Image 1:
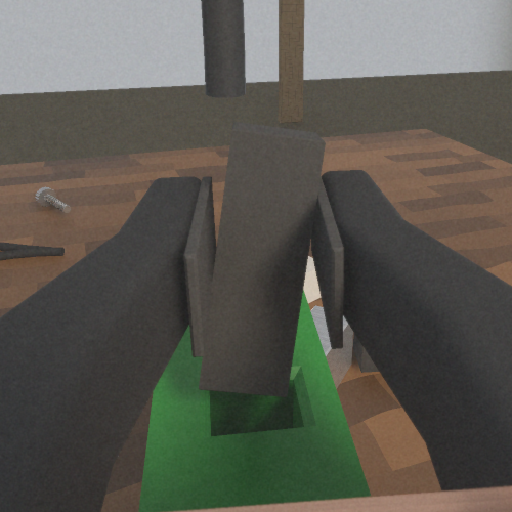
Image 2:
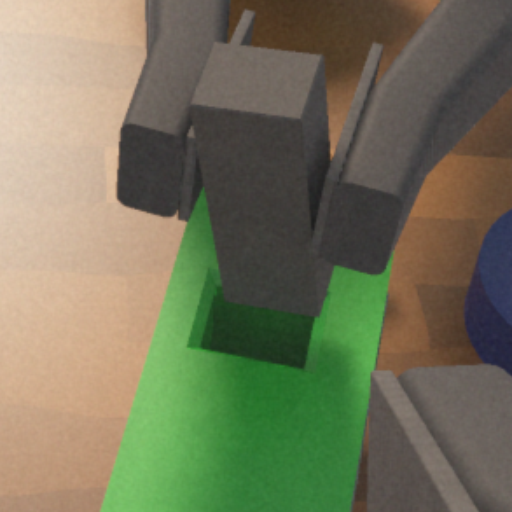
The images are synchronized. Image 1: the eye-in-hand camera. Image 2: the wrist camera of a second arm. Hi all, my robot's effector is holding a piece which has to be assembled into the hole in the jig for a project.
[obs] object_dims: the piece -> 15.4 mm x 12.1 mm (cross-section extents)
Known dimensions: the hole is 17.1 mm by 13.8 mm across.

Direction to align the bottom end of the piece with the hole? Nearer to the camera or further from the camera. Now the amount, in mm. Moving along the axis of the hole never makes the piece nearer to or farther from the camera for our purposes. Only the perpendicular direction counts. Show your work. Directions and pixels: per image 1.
Image 1: bottom at [243, 376], hole at [254, 398]
Image 2: bottom at [281, 279], hole at [260, 319]
Let g be the gap along the axis, d the offset away from image 1's camera, and s the offset to the right in image 1
s ≈ -2.1 mm
In image 1 it looks 3.9 mm out along the axis: 0.78 g + 0.63 d + 0.01 s = 3.9
In image 2 it looks 6.7 mm out along the axis: 0.64 g - 0.76 d + 0.11 s = 6.7
Solving: g = 7.4 mm, d = -2.9 mm
Answer: 2.9 mm further
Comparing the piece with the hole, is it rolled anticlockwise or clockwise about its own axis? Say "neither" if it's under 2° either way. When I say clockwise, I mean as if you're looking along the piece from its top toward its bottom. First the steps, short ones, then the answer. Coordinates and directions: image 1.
Across its bottom, its midline runs from [201, 372] to [284, 379]
Matched to the hole, that would run from [200, 374] to [284, 378]
So it's rolled about 5° clockwise
Answer: Clockwise
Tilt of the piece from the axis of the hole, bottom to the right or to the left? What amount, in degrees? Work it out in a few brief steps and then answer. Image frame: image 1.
Bottom at [243, 376]
30 mm back along its center line: [265, 218]
If it were straight, that would be at [240, 224]
The difference has a component of 24.7 px to the right
At about 5.81 px/mm, that's 24.7 / 5.81 = 4.3 mm
Its top leans asin(4.3 / 30) = 8° that way, so its bottom points to the left
Answer: 8° left
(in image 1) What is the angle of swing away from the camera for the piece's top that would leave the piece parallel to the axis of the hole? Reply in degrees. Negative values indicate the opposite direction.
-7
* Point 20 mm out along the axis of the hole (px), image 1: [253, 306]
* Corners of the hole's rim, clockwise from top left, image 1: [209, 379], [293, 371], [304, 419], [210, 429]
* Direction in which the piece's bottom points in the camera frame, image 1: [-0.14, 0.98, 0.14]
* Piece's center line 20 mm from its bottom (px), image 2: [271, 200]
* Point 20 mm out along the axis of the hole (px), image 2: [271, 235]
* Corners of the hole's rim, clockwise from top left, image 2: [217, 278], [318, 297], [305, 362], [199, 341]
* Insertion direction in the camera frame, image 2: [-0.04, 0.63, 0.78]
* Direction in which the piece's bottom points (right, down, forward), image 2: [0.13, 0.56, 0.82]
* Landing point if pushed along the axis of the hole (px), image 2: [277, 309]
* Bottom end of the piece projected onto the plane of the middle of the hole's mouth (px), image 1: [243, 409]
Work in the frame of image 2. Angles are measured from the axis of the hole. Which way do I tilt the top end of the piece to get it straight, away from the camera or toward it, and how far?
Away from the camera, 6 degrees
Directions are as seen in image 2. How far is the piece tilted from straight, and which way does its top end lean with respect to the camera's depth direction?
6 degrees, top end toward the camera
